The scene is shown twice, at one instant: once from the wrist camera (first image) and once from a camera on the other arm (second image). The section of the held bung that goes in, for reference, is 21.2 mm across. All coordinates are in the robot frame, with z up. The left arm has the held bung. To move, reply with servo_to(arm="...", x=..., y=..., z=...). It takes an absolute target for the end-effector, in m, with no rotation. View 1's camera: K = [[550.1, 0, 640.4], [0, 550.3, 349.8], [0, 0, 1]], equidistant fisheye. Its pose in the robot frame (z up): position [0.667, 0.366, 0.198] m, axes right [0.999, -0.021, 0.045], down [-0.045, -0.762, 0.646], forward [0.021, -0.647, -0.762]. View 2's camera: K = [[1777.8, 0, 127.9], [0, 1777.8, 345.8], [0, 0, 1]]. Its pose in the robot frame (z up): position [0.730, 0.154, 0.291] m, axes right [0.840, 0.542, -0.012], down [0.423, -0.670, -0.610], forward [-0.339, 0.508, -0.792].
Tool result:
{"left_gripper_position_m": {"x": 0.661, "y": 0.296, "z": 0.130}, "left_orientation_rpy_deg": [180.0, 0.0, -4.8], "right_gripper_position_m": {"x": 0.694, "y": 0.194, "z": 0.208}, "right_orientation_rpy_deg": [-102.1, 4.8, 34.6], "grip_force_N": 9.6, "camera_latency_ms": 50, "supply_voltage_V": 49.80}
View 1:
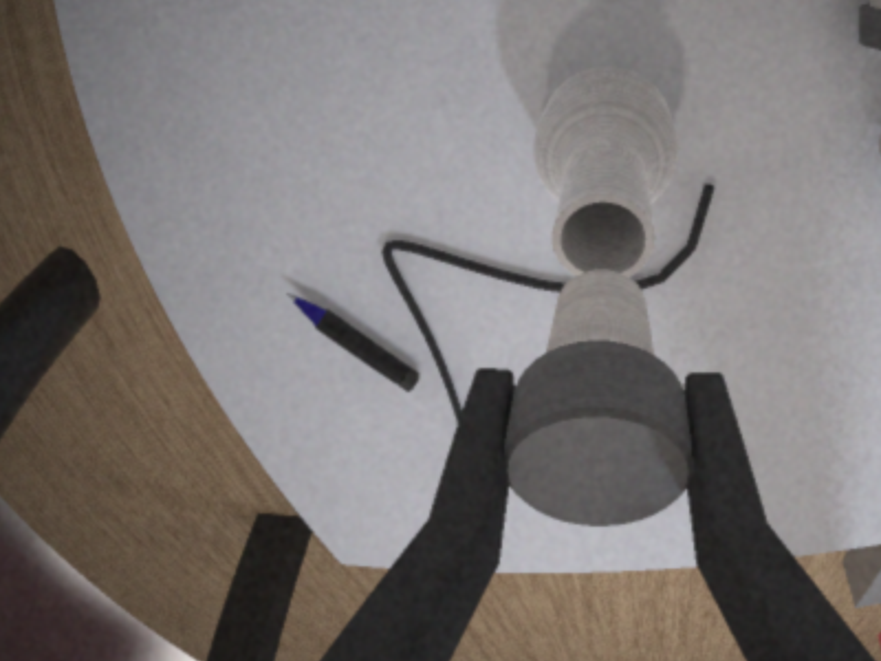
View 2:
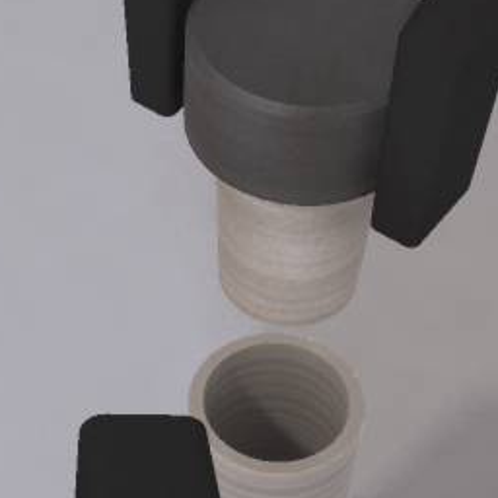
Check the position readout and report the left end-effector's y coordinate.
0.296 m

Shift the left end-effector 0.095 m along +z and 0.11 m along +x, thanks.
servo_to(arm="left", x=0.771, y=0.296, z=0.225)

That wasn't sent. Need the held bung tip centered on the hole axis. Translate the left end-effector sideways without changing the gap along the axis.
servo_to(arm="left", x=0.661, y=0.296, z=0.130)
